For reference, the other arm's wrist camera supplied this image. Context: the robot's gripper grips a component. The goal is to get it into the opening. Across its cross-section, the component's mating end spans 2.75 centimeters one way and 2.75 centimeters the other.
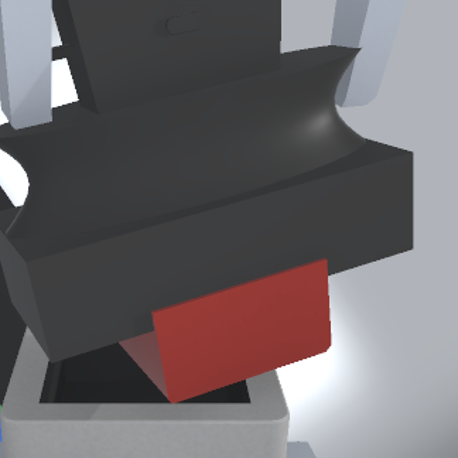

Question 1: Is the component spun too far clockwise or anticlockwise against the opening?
anticlockwise
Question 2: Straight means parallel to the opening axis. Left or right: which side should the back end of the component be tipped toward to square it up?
Right
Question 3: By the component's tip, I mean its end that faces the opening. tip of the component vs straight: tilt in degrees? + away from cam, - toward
+2°
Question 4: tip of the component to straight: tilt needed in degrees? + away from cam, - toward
-2°
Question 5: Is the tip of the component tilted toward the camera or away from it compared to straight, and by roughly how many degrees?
Away from the camera, 2°
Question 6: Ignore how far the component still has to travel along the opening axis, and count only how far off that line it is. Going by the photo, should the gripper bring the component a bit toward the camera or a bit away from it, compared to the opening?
A bit away from the camera, 4.0 mm.
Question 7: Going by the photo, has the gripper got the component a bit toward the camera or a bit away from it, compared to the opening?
A bit toward the camera, 4.0 mm.
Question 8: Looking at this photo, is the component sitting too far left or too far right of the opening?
It's sitting too far right.
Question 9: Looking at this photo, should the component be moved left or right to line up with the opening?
It should be moved left.
